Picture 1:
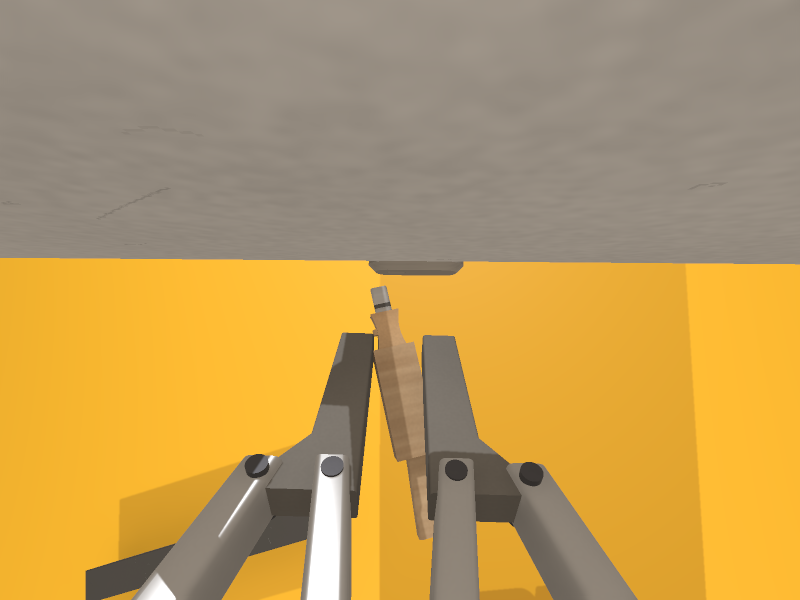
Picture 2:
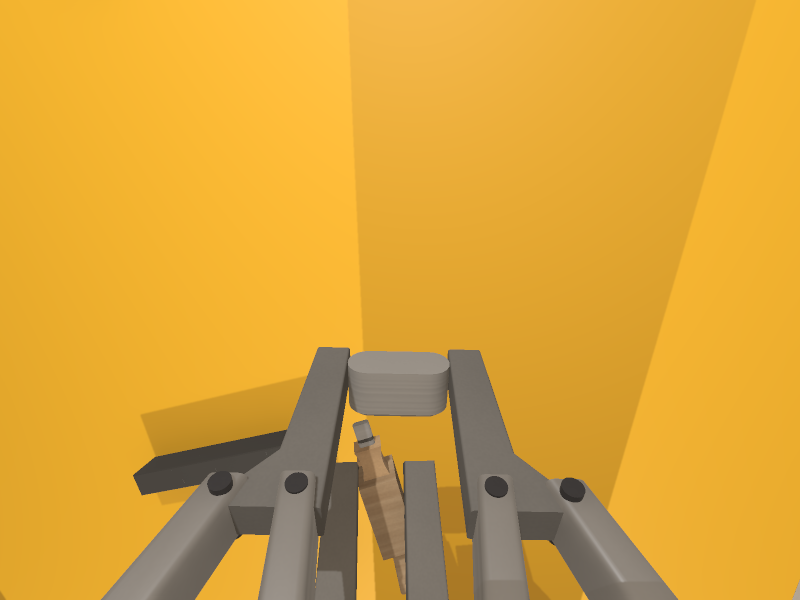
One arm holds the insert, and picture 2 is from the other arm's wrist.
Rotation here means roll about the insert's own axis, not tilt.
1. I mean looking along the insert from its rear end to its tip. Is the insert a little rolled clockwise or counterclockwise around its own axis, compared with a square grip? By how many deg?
Clockwise, 5.0 deg
